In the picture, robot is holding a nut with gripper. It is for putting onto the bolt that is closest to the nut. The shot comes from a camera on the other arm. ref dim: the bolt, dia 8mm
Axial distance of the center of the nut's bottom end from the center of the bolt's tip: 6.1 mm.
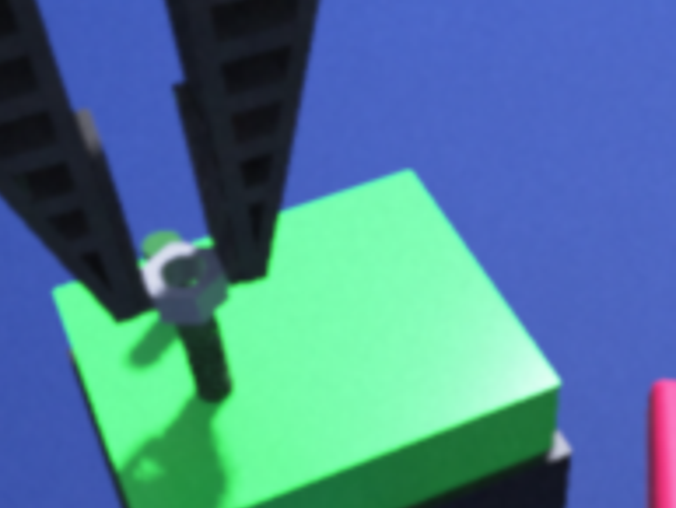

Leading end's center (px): [190, 298]
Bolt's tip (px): [196, 321]
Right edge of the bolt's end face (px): [217, 316]
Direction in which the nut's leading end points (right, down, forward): [0.05, 0.63, 0.77]
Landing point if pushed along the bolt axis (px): [196, 321]

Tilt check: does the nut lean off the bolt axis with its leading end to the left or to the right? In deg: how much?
0 deg

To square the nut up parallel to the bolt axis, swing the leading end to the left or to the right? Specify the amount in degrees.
0 deg

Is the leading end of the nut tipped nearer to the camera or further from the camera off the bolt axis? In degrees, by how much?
0 deg
